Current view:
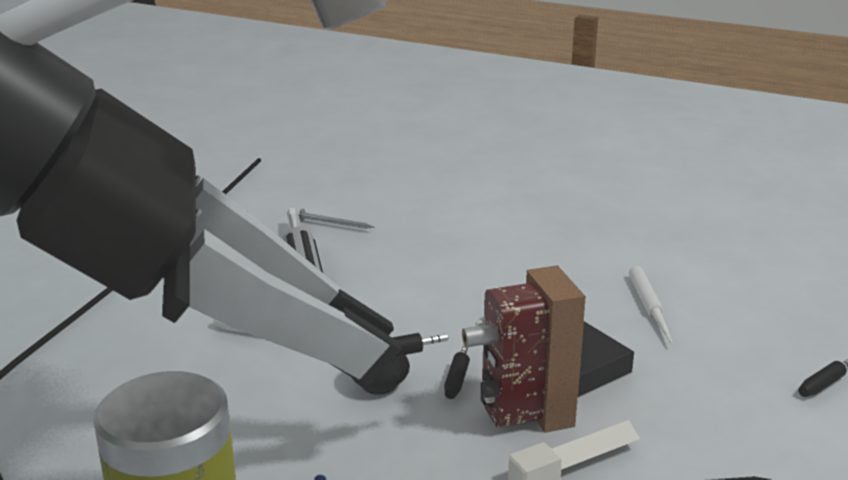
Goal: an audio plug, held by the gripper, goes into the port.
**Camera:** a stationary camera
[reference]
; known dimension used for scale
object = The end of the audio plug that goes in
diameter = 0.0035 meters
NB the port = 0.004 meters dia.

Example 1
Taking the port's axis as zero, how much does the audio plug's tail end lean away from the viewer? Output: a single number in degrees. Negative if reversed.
-6
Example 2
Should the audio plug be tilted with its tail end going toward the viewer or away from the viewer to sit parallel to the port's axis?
away
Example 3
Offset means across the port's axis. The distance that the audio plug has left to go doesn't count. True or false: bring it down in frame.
True
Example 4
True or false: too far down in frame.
False
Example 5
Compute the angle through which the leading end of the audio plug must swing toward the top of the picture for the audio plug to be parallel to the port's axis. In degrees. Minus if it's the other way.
-1
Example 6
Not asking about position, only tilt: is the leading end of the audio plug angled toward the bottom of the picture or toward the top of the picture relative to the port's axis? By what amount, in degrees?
up, 1°
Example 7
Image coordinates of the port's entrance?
(464, 337)
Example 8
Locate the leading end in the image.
(447, 337)
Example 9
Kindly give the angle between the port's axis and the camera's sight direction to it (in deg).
73°
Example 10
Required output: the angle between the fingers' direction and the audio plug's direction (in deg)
40°
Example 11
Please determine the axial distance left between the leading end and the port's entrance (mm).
8.1 mm
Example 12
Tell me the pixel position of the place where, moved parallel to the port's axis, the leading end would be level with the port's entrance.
(463, 334)
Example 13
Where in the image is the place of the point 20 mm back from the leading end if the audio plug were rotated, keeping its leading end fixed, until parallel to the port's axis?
(406, 344)
